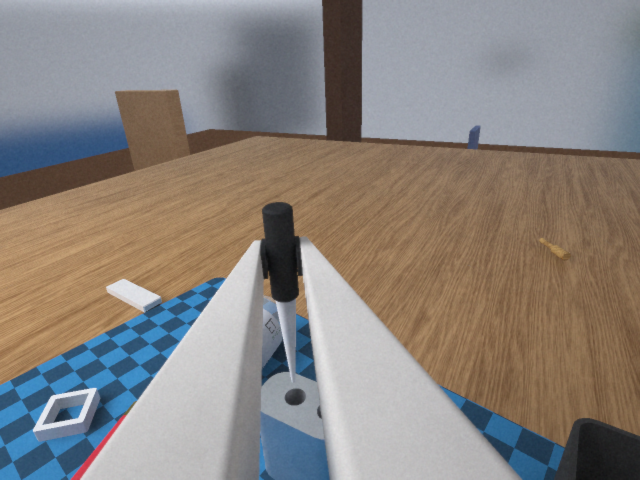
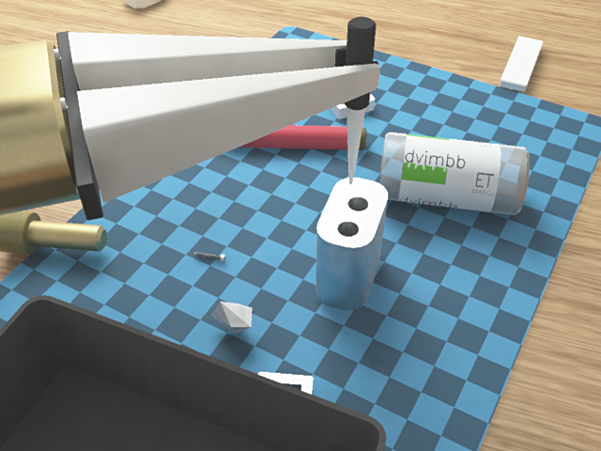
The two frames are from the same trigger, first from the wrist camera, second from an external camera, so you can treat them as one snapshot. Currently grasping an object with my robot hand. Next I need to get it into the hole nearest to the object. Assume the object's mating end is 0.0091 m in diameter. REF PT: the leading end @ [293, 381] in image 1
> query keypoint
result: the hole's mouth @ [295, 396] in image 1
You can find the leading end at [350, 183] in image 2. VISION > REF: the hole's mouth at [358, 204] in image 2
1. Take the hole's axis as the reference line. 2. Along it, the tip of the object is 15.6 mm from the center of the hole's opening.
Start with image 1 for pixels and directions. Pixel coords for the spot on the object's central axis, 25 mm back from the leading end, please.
[289, 340]
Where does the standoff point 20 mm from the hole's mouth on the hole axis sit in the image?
[292, 367]
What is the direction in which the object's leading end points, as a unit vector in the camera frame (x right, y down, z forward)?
[0.04, 0.90, 0.43]
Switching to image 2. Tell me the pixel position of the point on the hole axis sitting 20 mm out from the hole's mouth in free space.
[360, 175]
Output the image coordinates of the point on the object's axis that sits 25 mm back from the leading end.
[353, 144]
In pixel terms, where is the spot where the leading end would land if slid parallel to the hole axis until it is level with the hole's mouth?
[349, 205]
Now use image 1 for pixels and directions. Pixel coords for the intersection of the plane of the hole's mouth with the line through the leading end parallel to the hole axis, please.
[295, 404]
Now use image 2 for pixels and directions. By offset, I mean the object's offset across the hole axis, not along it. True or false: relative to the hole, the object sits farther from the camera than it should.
False
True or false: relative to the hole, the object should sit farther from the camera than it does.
True
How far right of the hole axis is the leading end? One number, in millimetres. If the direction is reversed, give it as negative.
-4.6
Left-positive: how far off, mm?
4.6 mm
